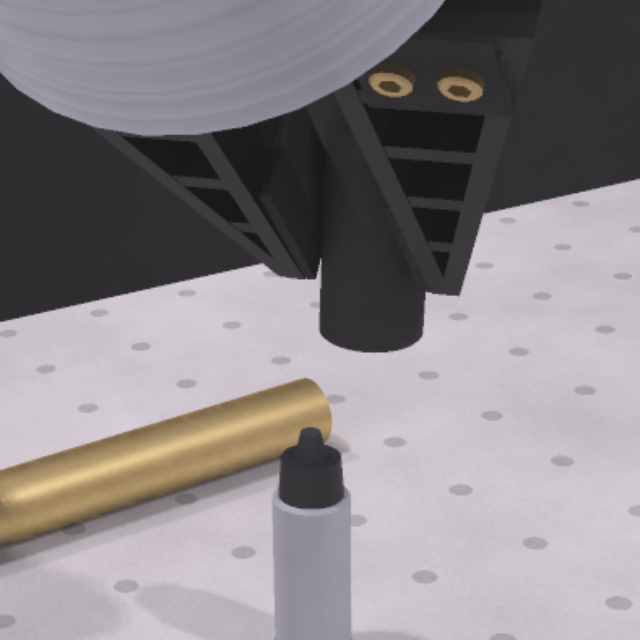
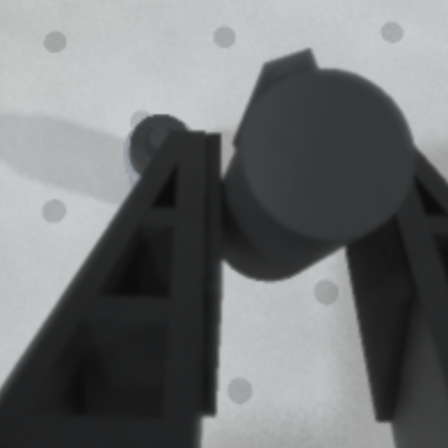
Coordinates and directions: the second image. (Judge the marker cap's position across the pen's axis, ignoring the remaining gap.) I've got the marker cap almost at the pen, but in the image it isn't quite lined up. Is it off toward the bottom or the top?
bottom
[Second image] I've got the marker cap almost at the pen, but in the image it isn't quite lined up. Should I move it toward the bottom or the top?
top
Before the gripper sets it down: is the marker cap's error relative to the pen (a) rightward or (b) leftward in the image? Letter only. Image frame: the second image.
a
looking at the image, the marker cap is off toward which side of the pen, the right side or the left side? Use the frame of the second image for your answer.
the right side
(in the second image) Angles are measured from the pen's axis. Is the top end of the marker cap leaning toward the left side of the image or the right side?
Right side
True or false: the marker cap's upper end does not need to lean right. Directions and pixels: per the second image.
true
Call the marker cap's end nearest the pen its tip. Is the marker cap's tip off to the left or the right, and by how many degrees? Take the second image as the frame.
The left, 3°
